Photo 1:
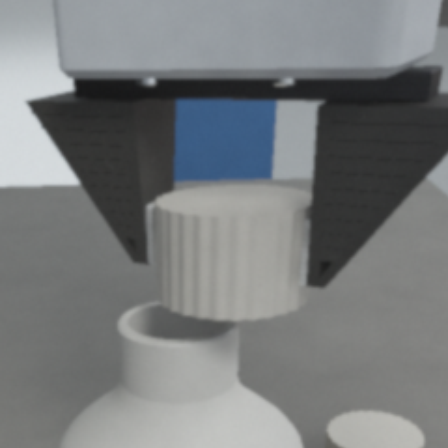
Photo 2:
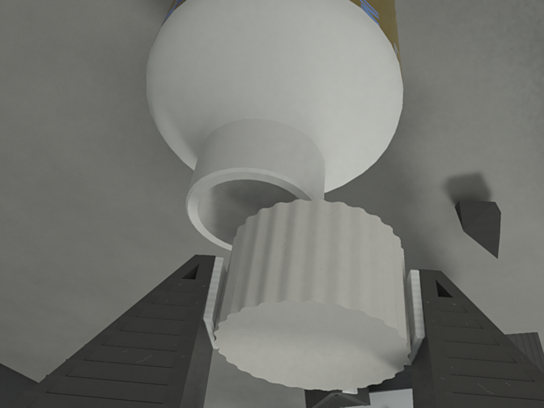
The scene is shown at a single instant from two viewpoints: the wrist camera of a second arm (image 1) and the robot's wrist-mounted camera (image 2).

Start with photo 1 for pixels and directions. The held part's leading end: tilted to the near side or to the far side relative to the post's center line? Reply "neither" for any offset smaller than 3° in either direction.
neither
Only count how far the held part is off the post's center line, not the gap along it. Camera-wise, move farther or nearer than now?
Farther
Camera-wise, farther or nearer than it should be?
Nearer
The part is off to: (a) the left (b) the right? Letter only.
b
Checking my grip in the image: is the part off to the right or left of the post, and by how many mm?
Right, 15.8 mm
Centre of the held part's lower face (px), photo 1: [231, 294]
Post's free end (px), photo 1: [177, 319]
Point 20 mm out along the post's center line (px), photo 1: [177, 254]
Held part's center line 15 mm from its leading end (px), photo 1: [233, 241]
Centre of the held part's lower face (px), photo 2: [316, 255]
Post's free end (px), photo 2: [253, 218]
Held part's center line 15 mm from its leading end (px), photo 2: [313, 307]
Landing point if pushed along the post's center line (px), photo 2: [318, 223]
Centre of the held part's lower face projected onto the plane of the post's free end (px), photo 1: [230, 329]
